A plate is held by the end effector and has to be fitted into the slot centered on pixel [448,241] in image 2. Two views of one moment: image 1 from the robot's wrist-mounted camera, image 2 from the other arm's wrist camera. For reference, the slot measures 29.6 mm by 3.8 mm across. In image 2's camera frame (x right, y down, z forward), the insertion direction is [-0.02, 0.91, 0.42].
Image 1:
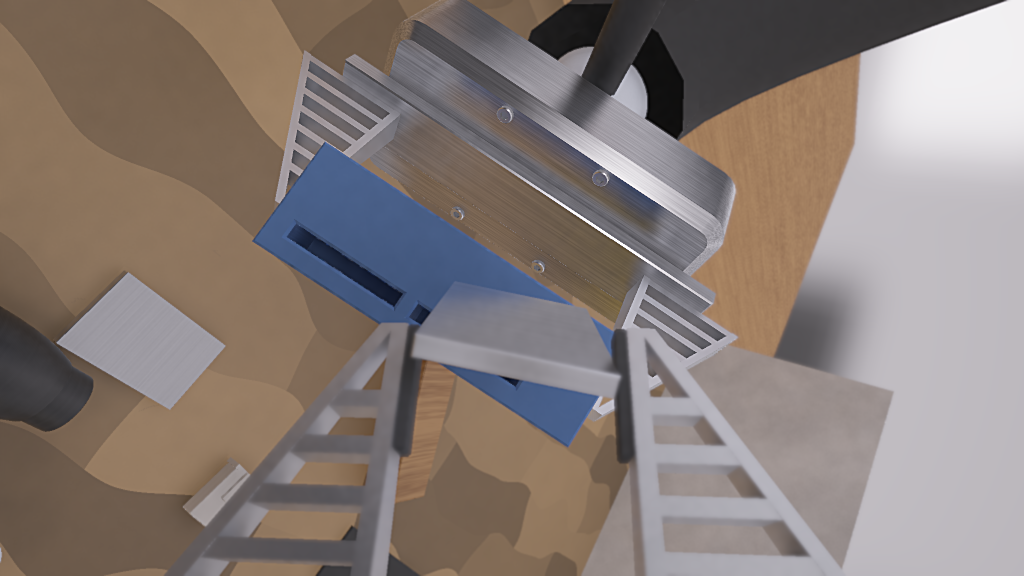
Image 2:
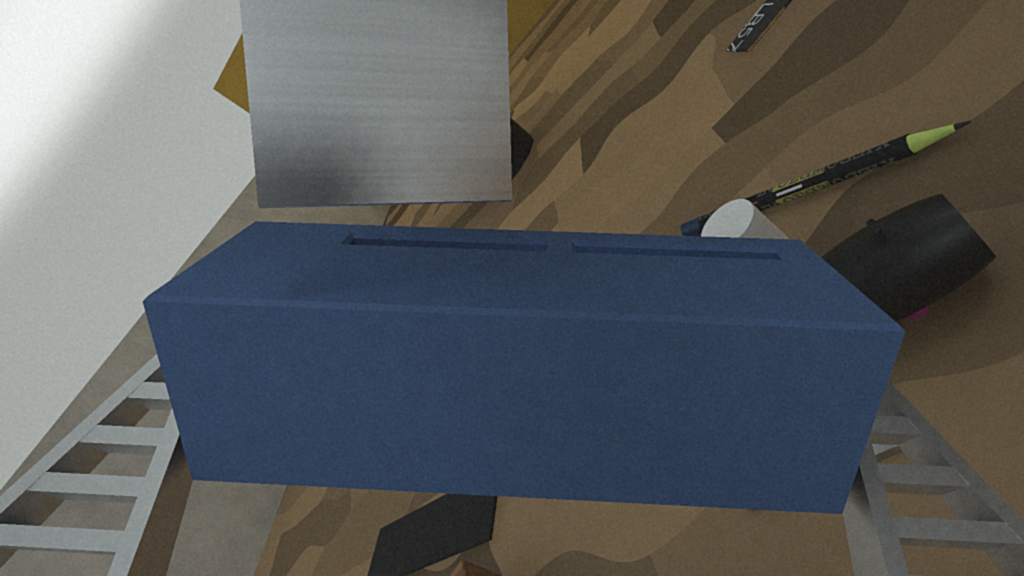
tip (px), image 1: [519, 302]
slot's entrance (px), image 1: [466, 345]
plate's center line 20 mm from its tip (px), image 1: [518, 323]
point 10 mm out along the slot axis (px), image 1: [467, 345]
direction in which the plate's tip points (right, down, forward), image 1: [0.02, -0.17, 0.98]
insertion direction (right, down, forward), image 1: [-0.08, 0.10, 0.99]
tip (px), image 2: [392, 204]
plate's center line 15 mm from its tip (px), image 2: [384, 74]
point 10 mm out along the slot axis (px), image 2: [446, 175]
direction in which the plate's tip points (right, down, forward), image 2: [0.03, 0.99, 0.15]
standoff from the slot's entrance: 10 mm
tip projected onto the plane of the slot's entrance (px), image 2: [397, 278]
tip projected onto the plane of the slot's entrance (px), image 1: [515, 305]
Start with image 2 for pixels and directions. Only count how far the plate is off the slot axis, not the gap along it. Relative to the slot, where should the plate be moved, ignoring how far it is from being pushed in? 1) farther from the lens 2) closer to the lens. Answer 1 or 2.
1
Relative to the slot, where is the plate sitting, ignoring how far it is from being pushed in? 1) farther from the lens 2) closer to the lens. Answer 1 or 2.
2
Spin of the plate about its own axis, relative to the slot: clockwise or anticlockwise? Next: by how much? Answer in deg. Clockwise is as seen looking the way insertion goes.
21.8° anticlockwise
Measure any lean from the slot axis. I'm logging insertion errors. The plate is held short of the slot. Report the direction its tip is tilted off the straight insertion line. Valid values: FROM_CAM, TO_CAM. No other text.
TO_CAM
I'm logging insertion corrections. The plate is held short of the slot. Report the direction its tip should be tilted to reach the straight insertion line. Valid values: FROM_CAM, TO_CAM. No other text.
FROM_CAM
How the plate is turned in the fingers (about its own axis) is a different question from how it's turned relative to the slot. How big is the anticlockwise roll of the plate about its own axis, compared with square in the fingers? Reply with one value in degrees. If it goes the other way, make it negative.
-11.0
